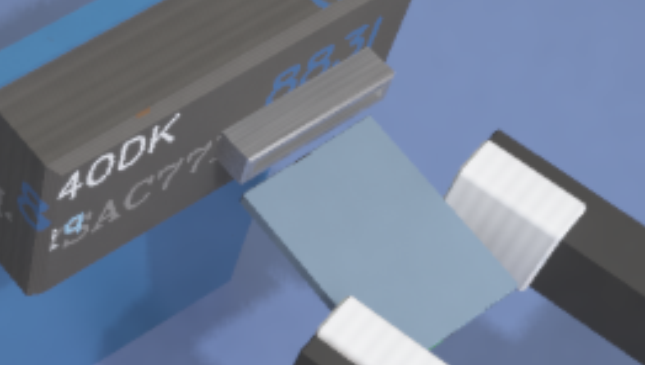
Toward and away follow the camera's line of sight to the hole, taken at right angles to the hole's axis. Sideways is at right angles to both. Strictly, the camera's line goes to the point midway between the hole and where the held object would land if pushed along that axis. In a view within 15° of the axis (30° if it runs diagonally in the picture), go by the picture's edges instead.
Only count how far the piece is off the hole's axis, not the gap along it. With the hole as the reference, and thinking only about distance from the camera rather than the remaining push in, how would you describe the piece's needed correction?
Further from the camera

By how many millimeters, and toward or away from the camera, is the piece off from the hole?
4.7 mm toward the camera.

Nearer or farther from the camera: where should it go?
farther

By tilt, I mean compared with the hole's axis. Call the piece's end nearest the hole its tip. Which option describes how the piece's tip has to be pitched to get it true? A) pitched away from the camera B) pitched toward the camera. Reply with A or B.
A

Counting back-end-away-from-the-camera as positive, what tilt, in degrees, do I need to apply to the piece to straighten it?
-6.5 degrees

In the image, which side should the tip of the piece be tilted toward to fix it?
Left

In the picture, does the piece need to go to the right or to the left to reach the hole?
It needs to go to the right.

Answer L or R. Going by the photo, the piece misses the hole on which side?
L

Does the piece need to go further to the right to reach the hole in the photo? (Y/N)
Y
